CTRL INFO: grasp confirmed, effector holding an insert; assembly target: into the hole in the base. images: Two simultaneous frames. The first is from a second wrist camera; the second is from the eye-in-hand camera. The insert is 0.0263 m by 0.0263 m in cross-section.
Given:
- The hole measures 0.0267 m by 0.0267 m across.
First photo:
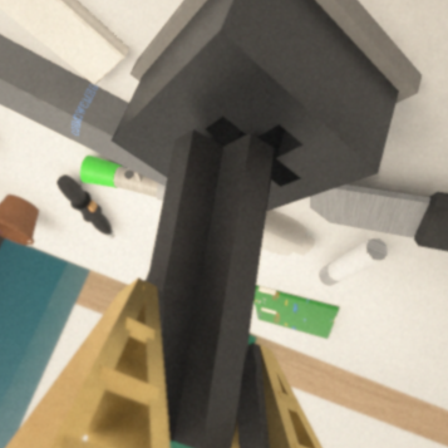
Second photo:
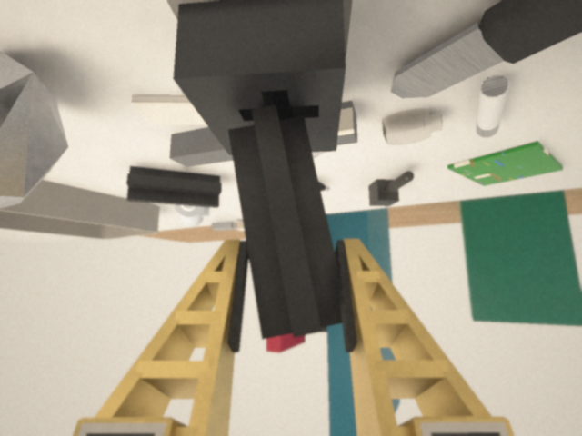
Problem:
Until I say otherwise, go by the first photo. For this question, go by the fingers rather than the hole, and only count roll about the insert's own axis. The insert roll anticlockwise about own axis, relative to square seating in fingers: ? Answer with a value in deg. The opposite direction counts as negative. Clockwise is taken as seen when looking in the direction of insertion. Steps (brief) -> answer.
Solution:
Across its leading end, its midline runs from x=183, y=134 to x=261, y=179
Square in the fingers, that would run from x=183, y=134 to x=261, y=179
So it's rolled about 0°
=> 0
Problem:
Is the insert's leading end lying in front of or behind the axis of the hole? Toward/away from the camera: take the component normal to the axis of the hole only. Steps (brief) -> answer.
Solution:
The first photo: leading end at x=225, y=158, hole at x=254, y=154
The second photo: leading end at x=267, y=128, hole at x=279, y=113
Let g be the gap along the axis, d the offset away from the first photo's camera, and s the offset to the right in the first photo
s ≈ -6.5 mm
In the first photo it looks 3.2 mm out along the axis: 0.82 g + 0.57 d + 0.02 s = 3.2
In the second photo it looks -4.4 mm across the axis (right is positive): 0.56 d + 0.83 s = -4.4
Solving: g = 2.8 mm, d = 1.8 mm
=> Behind
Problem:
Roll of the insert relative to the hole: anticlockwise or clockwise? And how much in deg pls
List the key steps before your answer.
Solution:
Across its leading end, its midline runs from x=183, y=134 to x=261, y=179
Matched to the hole, that would run from x=180, y=136 to x=264, y=178
So it's rolled about 5° clockwise
=> Clockwise, 5 degrees
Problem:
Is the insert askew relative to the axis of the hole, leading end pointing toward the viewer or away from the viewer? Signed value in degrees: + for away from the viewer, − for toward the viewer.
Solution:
-4
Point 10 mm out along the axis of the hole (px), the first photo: x=242, y=187
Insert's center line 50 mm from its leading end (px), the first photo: x=192, y=355
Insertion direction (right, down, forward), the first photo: [0.33, -0.90, 0.29]
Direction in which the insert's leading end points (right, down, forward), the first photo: [0.16, -0.96, 0.22]
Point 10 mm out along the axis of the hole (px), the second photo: x=279, y=141
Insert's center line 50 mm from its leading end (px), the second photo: x=294, y=269
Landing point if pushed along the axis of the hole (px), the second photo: x=267, y=120
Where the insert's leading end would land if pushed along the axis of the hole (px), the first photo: x=228, y=149
